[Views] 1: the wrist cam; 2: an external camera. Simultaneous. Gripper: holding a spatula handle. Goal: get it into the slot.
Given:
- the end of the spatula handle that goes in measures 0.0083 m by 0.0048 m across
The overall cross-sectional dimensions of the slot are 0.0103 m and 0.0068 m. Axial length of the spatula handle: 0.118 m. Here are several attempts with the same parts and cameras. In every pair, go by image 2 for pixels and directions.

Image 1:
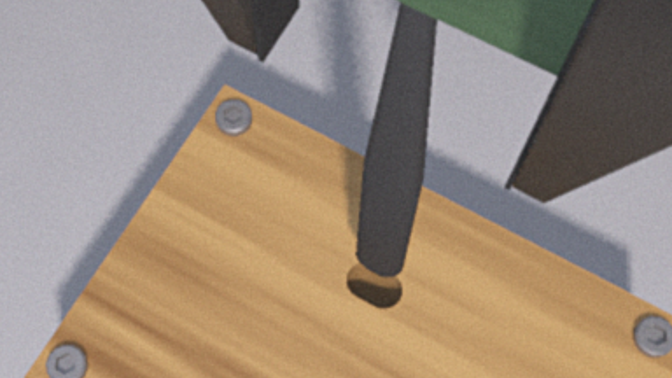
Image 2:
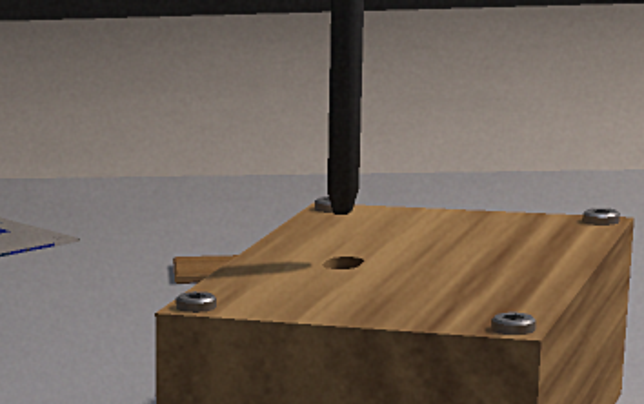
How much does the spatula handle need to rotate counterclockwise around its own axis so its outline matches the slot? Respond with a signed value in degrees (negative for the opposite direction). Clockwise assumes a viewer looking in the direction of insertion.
0

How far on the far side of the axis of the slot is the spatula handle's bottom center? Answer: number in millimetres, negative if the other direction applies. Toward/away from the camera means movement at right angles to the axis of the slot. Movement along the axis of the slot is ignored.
0.2

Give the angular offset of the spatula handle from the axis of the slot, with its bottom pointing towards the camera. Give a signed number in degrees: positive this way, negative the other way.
0

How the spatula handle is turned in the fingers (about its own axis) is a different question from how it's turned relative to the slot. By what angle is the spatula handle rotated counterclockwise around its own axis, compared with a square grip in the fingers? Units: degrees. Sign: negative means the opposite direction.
0

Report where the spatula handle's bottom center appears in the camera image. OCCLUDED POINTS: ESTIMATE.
(342, 212)

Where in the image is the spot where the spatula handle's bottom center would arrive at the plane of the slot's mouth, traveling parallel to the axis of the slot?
(341, 262)

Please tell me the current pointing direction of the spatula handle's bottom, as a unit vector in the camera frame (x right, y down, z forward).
[0.05, 0.93, 0.36]

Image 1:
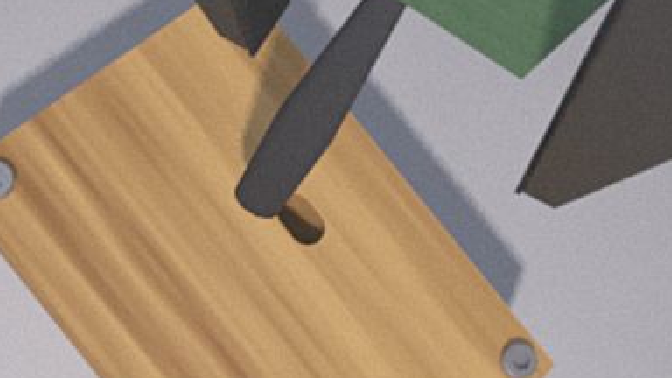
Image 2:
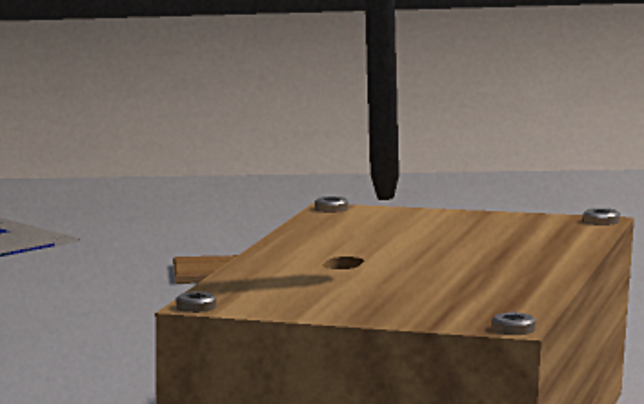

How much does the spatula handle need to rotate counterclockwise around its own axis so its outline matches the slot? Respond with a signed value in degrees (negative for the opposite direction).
-19

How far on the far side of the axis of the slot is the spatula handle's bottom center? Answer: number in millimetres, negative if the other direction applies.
-8.4

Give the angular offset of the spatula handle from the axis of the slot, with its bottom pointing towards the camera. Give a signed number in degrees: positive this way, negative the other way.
-1

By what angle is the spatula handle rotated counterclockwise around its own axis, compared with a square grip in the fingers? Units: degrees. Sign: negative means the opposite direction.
1

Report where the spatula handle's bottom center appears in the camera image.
(385, 197)

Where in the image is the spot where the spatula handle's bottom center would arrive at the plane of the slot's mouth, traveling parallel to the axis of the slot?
(382, 273)

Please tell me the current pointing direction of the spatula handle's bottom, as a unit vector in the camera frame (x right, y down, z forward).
[0.11, 0.93, 0.36]

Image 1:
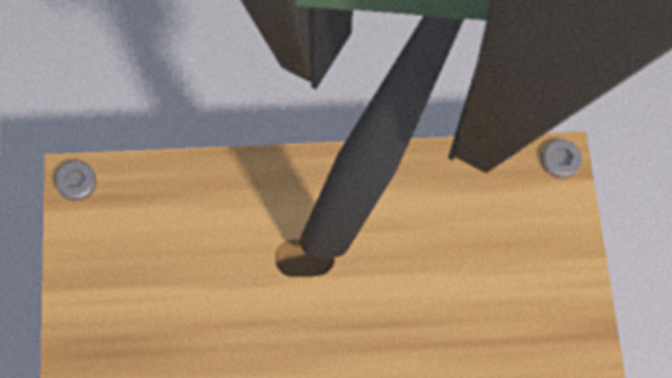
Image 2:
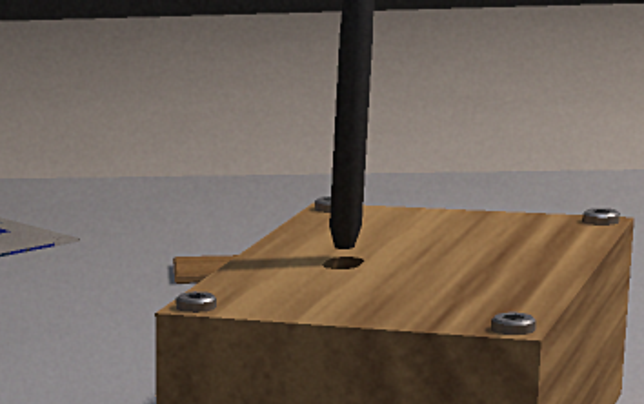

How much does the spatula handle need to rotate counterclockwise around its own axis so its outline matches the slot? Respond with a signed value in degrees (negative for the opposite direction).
4

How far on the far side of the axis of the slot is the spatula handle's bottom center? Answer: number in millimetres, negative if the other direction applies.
2.6

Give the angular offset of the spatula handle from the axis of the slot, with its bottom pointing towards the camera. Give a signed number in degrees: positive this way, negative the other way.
6

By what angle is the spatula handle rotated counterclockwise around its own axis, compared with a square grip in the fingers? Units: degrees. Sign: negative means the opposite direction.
30

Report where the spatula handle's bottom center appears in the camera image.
(344, 247)

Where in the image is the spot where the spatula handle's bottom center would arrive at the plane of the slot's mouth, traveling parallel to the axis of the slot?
(344, 259)

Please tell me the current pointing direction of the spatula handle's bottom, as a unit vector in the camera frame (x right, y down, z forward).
[0.00, 0.96, 0.27]

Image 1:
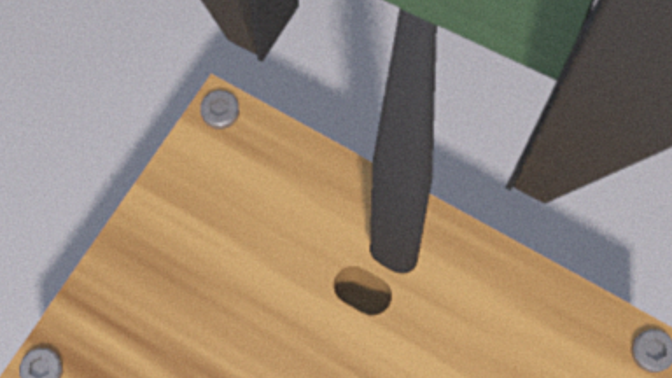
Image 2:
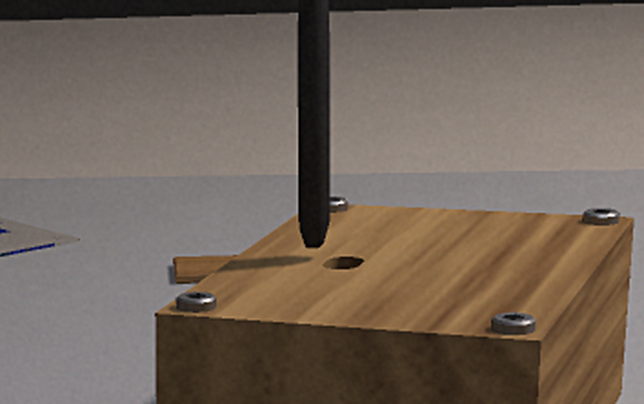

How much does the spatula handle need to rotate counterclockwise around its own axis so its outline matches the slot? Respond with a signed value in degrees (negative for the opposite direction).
-1

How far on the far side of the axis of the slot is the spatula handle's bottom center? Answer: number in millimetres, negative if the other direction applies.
3.7

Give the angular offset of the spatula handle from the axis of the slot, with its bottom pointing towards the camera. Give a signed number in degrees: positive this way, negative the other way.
-2

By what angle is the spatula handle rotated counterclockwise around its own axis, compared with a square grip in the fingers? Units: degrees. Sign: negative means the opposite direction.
0

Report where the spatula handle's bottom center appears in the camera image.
(314, 245)

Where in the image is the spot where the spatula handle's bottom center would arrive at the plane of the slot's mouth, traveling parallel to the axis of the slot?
(314, 258)

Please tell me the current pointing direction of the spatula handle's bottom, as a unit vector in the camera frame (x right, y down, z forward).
[0.08, 0.92, 0.39]

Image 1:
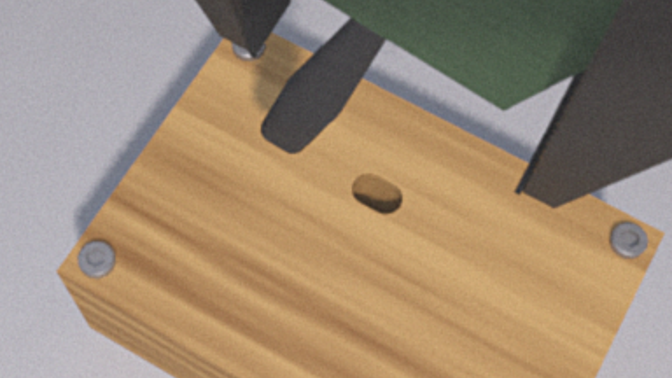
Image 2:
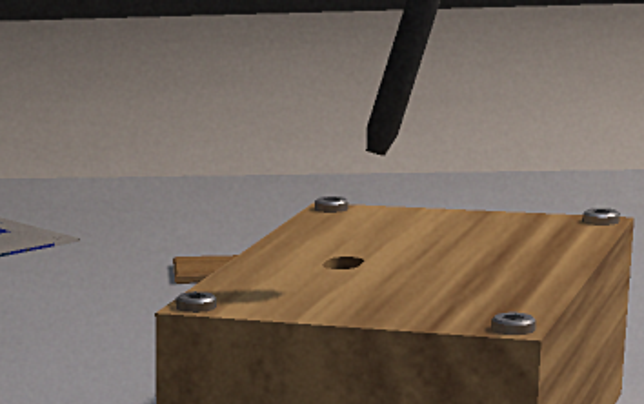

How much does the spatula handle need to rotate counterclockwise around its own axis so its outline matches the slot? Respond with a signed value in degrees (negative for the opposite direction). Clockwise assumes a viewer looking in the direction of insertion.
-2

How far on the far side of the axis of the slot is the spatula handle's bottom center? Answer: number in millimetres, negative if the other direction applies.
-17.8

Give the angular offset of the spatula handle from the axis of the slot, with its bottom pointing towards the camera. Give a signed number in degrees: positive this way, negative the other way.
12

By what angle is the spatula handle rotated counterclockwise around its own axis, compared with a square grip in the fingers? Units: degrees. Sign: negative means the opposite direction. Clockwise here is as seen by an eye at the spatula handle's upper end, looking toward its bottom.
0

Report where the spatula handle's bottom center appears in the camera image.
(375, 153)

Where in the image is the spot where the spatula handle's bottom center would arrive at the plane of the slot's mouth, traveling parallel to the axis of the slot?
(371, 286)

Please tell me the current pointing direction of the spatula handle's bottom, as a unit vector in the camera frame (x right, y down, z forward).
[-0.27, 0.94, 0.21]

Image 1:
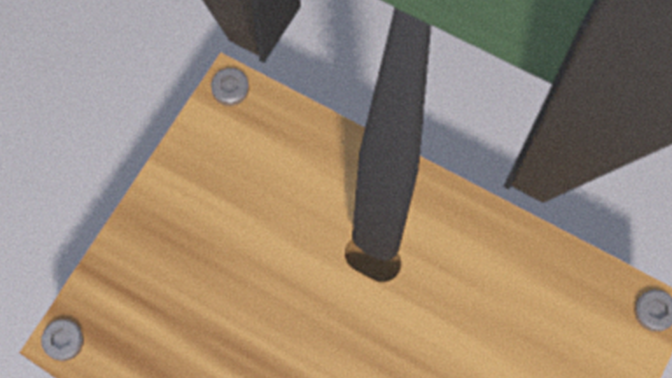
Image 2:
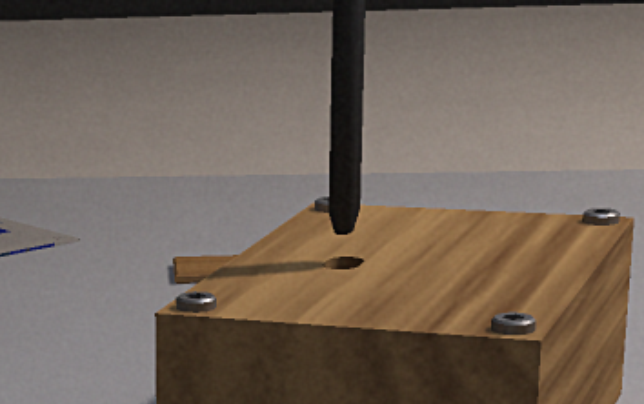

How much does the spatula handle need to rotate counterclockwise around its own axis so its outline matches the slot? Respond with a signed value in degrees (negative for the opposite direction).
0

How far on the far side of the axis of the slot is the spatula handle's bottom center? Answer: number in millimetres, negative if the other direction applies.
0.0

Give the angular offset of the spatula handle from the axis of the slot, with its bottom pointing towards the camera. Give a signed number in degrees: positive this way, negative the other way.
0

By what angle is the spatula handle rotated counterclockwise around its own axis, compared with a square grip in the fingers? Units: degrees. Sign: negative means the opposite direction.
0

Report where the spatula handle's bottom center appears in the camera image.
(344, 231)

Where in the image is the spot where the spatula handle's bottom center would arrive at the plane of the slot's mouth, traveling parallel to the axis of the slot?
(343, 263)

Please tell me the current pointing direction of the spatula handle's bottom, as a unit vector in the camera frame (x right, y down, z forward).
[0.05, 0.93, 0.36]
